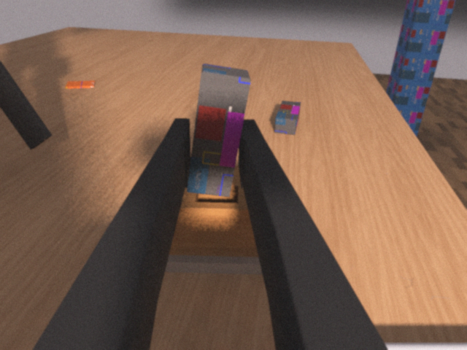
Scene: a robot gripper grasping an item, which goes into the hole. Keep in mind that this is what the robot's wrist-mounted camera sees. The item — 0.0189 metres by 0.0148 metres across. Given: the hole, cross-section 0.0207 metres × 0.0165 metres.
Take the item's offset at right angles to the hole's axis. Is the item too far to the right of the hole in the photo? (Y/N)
N
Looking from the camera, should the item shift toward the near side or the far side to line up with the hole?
Far side
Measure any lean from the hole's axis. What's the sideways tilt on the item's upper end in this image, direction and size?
Right, 8°
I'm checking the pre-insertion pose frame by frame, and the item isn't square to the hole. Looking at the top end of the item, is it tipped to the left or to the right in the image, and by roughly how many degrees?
To the right, about 8°
